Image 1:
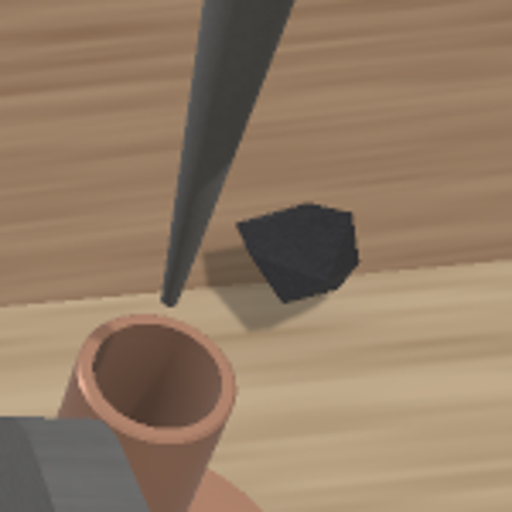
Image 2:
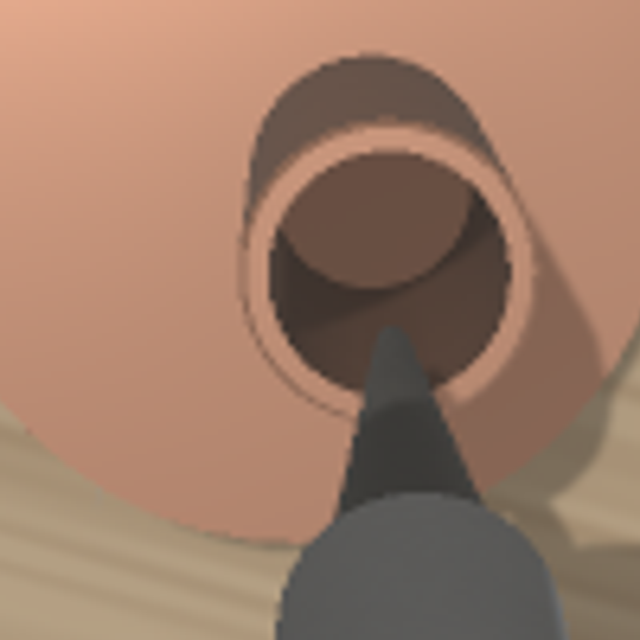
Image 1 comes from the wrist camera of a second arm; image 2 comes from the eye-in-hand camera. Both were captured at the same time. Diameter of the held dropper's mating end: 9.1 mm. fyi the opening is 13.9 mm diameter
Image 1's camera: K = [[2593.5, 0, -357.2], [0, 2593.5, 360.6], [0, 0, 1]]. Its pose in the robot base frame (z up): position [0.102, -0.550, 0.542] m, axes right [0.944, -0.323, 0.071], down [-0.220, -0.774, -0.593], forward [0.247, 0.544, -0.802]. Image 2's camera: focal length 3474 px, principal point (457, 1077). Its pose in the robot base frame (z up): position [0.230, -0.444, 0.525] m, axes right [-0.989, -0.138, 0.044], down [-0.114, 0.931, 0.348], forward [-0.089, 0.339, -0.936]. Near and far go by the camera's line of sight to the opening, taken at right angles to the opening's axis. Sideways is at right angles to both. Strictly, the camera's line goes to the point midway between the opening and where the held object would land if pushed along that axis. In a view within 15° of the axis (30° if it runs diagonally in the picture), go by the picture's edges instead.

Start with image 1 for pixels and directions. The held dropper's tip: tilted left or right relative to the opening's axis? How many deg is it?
right, 4°
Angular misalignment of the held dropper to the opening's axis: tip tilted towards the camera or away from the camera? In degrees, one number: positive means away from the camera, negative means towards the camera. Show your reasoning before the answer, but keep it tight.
Tip at (169, 300)
30 mm back along its center line: (226, 84)
If it were straight, that would be at (243, 105)
The difference has a component of 15.6 px away from the camera
At about 7.54 px/mm, that's 15.6 / 7.54 = 2.1 mm
Its tail end leans asin(2.1 / 30) = 4° that way, so its tip points towards the camera
Final answer: -4
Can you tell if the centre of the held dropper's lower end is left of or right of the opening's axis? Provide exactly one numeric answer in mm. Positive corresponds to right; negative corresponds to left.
-1.6
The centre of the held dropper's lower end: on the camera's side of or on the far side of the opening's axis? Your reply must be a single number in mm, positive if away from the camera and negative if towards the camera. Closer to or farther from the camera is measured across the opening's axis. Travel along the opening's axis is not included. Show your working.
Tip at (169, 300), opening at (157, 375)
Gap along the axis ≈ 10.3 mm
Pushed straight in, it lands at (146, 359)
Its miss has a component of 11.1 px away from the camera
Scale that way ≈ 7.28 px/mm
Offset = 11.1 / 7.28 = 1.5 mm
Final answer: +1.5
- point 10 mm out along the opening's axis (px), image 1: (179, 318)
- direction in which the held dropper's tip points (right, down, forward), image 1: [-0.03, 0.67, 0.74]
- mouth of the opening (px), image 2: (389, 275)
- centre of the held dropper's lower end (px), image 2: (392, 342)
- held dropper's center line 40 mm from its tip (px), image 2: (414, 572)
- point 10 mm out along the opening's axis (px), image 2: (394, 300)
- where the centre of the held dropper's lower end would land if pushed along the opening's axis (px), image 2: (387, 315)
